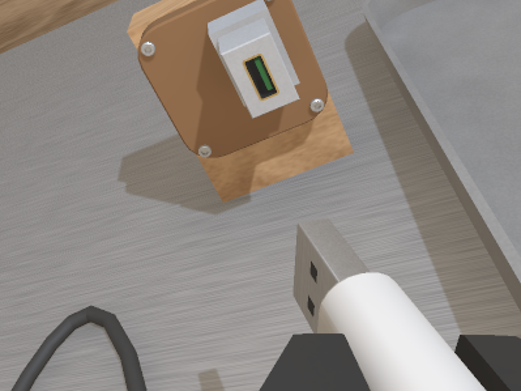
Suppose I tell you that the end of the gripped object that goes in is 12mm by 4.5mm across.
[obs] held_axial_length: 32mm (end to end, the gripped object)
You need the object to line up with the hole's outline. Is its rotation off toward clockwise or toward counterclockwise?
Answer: It's off toward clockwise.
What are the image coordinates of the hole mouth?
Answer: [261, 77]
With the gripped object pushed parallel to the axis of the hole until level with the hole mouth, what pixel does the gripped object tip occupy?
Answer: [251, 61]
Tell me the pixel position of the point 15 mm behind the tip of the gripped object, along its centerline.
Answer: [368, 347]
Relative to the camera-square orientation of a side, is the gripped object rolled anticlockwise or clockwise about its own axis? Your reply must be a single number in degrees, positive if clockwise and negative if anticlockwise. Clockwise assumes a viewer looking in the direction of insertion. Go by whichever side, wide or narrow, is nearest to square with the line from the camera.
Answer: 30
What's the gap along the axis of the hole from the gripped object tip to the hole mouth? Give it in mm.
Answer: 70.5 mm
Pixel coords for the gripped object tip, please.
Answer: [309, 257]
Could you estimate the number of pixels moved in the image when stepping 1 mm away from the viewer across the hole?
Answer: 3.3
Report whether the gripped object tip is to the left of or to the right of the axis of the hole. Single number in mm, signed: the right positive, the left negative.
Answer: -1.0
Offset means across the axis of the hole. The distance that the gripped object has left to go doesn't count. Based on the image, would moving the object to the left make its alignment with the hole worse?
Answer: Yes
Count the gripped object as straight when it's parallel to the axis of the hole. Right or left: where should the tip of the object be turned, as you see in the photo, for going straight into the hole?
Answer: right
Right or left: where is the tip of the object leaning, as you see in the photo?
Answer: left
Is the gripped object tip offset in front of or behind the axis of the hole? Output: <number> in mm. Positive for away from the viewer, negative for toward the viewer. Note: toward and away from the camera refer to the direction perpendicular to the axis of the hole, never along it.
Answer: -5.4
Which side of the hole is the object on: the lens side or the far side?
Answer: the lens side
